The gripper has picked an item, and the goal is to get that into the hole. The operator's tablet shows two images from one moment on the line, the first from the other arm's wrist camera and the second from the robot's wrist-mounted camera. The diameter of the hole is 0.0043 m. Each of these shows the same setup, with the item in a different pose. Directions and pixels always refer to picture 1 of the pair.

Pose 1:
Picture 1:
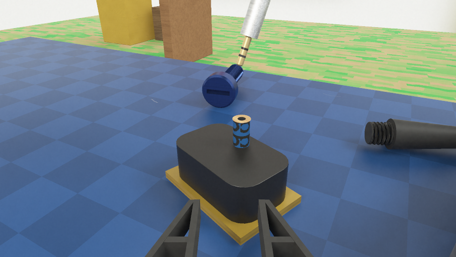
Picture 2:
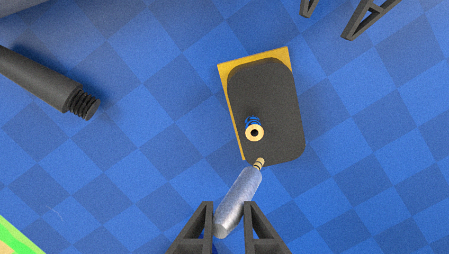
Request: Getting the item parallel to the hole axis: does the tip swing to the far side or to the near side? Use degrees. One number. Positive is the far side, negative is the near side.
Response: 11
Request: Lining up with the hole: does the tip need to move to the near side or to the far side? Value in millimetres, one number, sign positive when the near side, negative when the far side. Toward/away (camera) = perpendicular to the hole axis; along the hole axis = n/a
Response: 1.6
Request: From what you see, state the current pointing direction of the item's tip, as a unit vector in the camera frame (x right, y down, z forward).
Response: [-0.31, 0.91, 0.28]

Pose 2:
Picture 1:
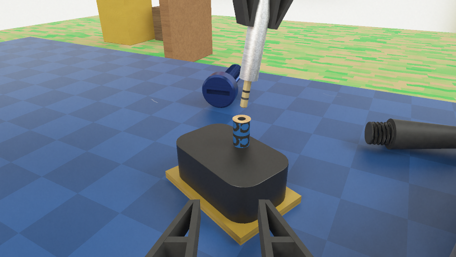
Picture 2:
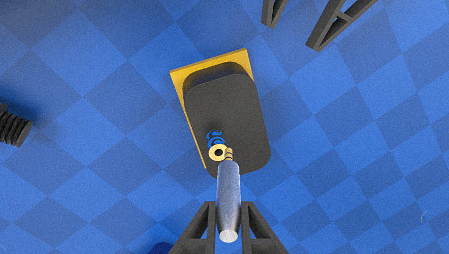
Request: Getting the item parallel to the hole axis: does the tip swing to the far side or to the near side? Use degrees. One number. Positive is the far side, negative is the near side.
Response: 5
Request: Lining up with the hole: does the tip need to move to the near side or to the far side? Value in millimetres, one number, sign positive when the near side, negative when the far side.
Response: -7.8
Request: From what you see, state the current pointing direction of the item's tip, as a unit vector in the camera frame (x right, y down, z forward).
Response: [-0.15, 0.91, 0.39]

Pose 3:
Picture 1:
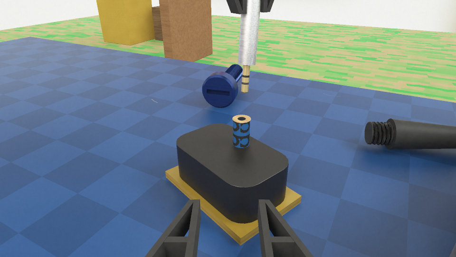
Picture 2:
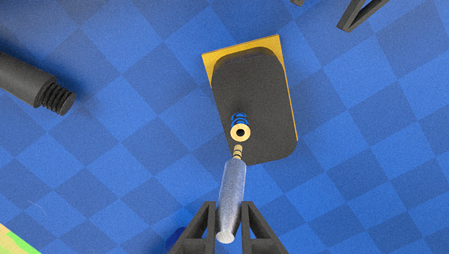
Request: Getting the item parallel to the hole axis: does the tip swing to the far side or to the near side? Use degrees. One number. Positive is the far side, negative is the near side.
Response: 8
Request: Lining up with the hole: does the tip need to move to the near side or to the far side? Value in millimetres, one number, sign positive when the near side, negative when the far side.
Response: 0.7
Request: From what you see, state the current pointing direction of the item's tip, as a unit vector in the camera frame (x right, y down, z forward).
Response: [-0.06, 0.94, 0.34]
